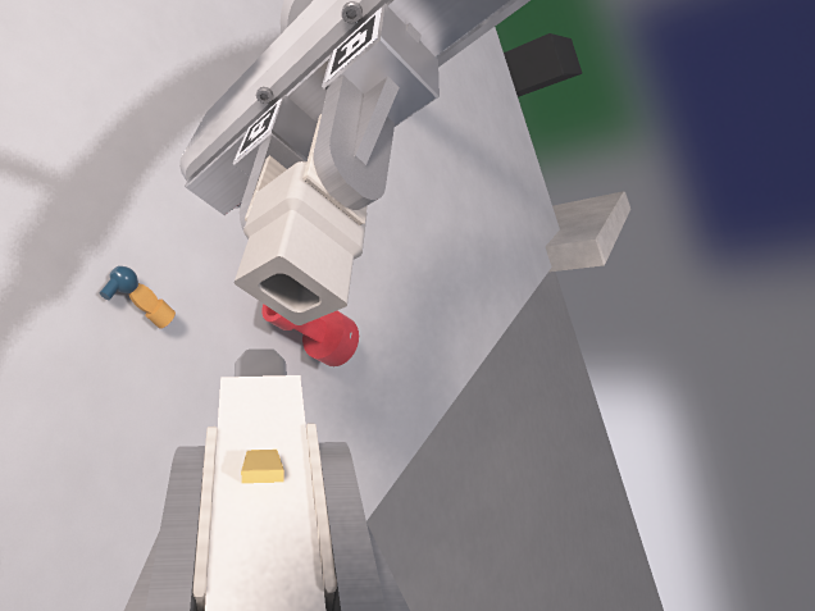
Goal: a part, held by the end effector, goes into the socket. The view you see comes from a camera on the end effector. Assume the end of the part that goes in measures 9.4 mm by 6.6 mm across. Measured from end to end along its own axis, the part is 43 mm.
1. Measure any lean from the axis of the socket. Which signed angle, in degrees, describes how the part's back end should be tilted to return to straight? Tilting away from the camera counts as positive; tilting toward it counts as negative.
+18°
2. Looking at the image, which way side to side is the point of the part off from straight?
Left
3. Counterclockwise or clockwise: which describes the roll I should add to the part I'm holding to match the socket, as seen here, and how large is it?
Clockwise, 42°.
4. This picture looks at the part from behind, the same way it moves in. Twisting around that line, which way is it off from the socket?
Counterclockwise.
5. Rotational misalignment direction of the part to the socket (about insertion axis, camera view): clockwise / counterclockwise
counterclockwise
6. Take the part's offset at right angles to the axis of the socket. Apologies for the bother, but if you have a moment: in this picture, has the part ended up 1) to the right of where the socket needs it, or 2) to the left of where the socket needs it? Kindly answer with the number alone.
2
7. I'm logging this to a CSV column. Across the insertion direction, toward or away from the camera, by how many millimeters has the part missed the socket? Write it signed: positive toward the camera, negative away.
-14.0
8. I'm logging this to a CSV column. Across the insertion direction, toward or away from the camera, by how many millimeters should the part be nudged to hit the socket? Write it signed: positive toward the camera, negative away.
14.0
